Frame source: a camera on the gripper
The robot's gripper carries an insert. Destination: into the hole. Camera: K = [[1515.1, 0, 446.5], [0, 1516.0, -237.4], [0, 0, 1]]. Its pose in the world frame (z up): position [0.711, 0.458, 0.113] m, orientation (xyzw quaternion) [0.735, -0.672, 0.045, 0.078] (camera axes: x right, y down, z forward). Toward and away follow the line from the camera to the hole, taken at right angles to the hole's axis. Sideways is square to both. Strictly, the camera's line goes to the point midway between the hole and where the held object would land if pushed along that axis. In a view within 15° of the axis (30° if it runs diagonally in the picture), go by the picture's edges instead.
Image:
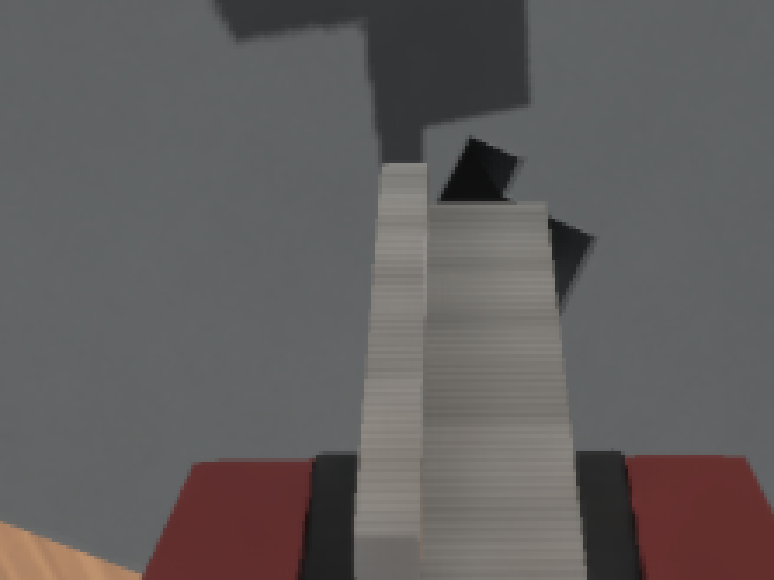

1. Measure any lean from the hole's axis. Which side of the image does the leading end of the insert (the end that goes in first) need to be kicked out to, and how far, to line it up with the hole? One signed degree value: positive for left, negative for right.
15°
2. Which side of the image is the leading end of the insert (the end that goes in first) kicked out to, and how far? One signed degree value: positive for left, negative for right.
-15°
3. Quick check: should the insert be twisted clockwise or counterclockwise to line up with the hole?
clockwise
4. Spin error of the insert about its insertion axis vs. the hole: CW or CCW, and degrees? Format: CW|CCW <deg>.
CCW 29
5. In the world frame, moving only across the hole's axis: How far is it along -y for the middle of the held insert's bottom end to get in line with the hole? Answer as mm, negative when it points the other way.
+4.8
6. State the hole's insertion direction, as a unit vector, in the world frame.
[0.00, 0.00, -1.00]
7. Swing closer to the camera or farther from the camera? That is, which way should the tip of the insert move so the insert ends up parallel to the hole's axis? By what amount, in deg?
8° farther
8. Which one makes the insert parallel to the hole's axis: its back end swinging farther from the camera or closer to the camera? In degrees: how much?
8° closer
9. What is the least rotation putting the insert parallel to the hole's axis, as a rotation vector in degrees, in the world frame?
[8, 15, 0]
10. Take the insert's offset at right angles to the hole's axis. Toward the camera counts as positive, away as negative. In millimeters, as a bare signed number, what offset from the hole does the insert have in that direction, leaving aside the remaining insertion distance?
5.7
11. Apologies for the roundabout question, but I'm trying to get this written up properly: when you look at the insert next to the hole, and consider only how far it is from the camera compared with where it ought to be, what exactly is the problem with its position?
It's too close to the camera
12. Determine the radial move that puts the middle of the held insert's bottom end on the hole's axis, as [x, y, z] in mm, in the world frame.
[-3.7, -4.8, 0.0]
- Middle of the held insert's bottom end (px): (464, 234)
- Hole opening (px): (506, 243)
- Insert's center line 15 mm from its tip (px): (468, 408)
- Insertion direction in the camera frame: [-0.17, -0.05, 0.98]
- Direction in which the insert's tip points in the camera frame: [0.00, -0.30, 0.95]
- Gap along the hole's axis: 8.8 mm
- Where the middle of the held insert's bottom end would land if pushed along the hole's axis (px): (440, 186)
